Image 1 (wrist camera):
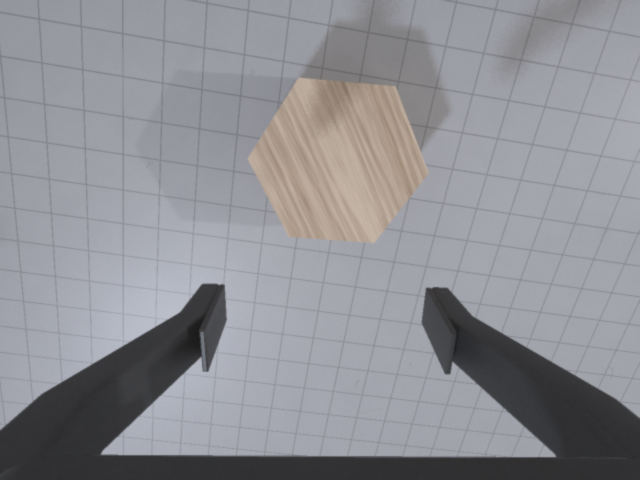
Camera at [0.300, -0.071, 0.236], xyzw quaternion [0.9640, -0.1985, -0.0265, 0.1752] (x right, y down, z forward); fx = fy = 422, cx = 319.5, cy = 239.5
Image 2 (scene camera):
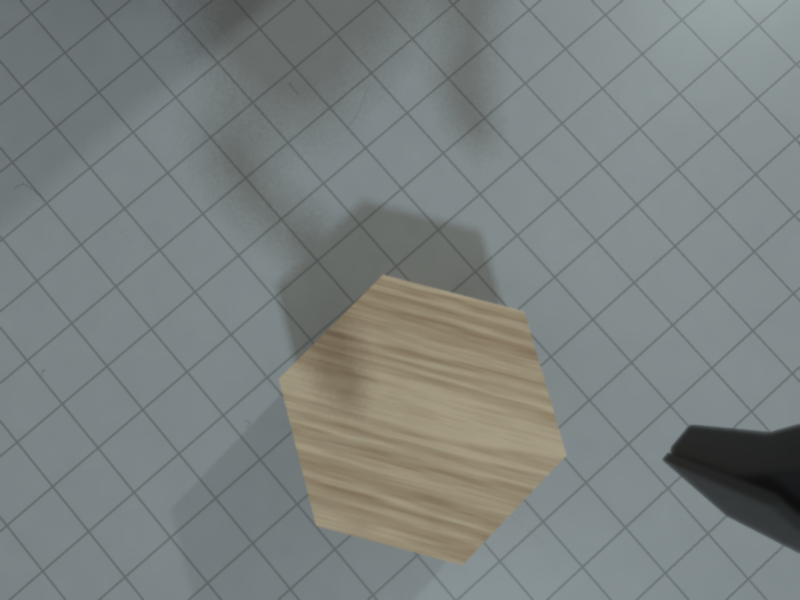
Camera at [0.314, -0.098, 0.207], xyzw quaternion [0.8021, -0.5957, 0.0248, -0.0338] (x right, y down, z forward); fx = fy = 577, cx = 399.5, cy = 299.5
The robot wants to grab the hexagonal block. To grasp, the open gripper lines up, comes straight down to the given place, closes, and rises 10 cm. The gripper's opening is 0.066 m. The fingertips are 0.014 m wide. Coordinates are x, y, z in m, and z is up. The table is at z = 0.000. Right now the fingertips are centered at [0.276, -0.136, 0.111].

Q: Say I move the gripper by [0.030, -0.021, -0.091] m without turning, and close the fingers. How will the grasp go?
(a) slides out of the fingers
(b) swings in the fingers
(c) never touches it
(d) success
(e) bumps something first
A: e

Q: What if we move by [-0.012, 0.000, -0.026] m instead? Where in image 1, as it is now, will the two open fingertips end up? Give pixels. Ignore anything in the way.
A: [211, 280] and [378, 283]

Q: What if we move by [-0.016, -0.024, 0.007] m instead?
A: [214, 385] and [407, 387]

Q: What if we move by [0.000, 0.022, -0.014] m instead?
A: [204, 231] and [393, 235]

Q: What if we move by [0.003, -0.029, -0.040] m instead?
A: [280, 309] and [428, 311]
